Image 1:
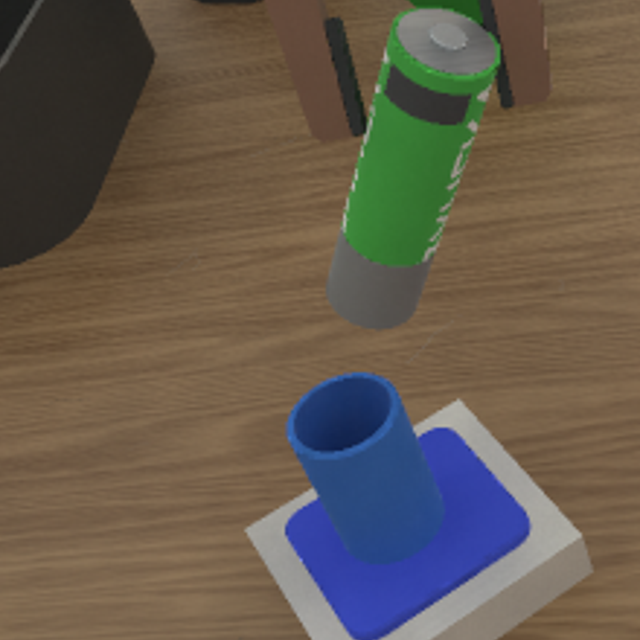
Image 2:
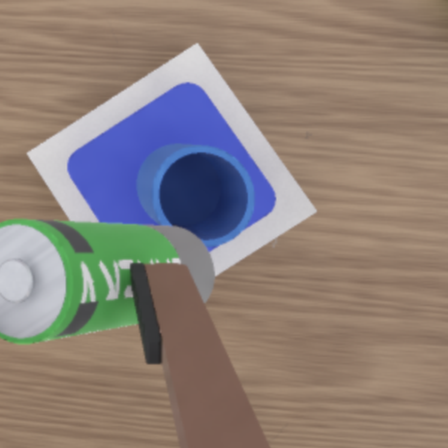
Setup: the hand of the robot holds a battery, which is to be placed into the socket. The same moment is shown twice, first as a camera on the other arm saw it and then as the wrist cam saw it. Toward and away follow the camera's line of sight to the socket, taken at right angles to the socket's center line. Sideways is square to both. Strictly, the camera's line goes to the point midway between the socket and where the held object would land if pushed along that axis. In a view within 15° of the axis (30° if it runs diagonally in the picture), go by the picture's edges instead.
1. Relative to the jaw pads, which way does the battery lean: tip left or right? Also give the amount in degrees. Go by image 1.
Left, 28°
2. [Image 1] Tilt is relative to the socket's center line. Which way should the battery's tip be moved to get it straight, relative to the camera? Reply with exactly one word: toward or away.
toward
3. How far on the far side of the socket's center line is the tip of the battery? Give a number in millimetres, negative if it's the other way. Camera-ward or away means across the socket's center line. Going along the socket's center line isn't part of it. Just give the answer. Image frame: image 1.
10
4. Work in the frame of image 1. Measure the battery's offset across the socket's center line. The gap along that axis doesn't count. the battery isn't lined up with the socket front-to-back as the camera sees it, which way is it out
back, away from the camera
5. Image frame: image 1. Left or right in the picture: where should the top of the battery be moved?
Left
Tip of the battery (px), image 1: [372, 295]
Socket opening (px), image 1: [342, 413]
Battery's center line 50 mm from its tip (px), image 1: [427, 109]
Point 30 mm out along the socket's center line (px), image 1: [291, 306]
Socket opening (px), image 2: [203, 196]
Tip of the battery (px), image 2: [172, 270]
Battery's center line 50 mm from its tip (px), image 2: [62, 277]
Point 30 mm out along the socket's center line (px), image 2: [229, 206]
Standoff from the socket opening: 18 mm
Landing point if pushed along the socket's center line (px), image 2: [161, 258]
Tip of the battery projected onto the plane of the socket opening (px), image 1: [397, 356]
